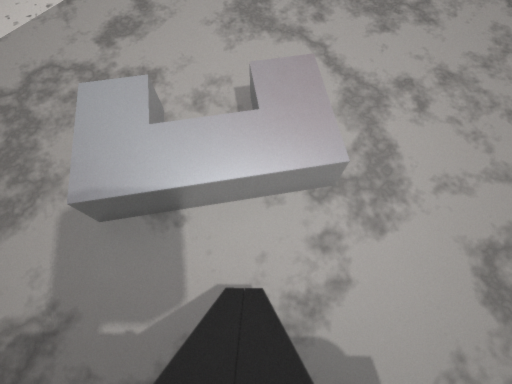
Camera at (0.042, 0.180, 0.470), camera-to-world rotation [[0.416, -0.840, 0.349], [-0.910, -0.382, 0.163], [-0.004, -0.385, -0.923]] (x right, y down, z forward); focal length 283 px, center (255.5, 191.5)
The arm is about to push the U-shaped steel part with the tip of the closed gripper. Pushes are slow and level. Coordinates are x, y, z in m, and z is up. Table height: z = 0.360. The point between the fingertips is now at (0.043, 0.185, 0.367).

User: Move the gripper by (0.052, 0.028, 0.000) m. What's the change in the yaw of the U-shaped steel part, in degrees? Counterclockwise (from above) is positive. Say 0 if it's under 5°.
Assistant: 12
